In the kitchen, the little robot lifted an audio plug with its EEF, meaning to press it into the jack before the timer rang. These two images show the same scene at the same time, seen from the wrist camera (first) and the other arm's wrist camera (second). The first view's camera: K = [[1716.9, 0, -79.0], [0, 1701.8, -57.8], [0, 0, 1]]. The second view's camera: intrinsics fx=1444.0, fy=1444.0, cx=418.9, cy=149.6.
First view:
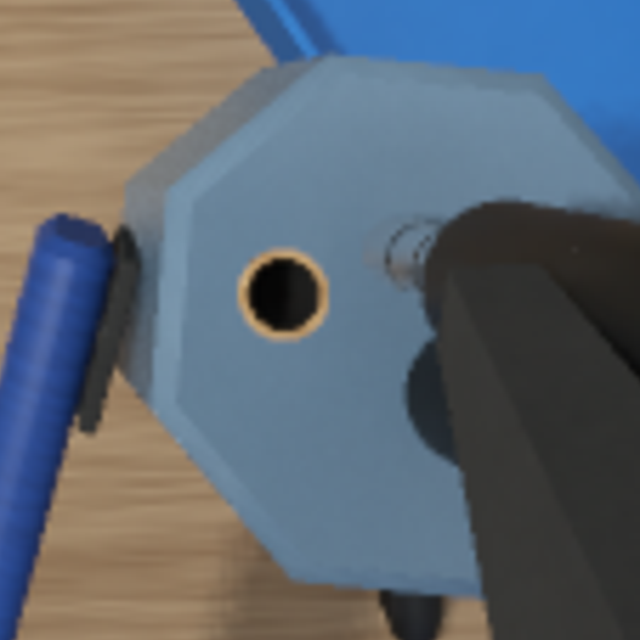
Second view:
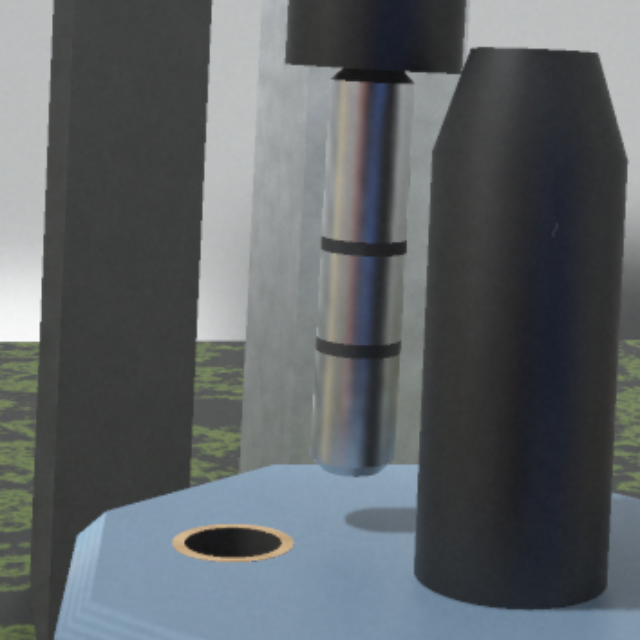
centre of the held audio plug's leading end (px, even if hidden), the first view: (393, 250)
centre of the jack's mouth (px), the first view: (283, 294)
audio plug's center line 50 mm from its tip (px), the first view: (621, 324)
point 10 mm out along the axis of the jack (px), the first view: (307, 304)
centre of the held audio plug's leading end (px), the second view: (351, 468)
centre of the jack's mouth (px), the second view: (233, 542)
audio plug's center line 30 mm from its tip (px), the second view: (373, 68)
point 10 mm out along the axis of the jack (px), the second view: (238, 402)
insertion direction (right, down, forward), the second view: [-0.04, 1.00, 0.04]
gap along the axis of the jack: 4 mm
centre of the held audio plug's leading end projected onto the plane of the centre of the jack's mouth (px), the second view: (349, 520)
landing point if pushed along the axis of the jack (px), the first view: (382, 248)
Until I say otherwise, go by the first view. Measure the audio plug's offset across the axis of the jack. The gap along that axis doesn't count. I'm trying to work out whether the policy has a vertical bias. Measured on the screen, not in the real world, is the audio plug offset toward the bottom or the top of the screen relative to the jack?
Top
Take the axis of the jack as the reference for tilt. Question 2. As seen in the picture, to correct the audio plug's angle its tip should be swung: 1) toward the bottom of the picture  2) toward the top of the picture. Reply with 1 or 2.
1
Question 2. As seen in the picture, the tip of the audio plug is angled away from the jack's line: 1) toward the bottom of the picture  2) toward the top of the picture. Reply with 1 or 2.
2
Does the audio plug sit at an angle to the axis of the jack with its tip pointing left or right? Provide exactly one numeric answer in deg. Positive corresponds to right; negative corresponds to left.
0
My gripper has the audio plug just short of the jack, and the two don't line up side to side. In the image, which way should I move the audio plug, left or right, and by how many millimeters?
Left, 9 mm
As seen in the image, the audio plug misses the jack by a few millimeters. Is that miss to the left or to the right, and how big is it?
To the right, 9 mm
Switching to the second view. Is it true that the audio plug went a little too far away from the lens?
Yes
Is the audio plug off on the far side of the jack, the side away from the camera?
Yes
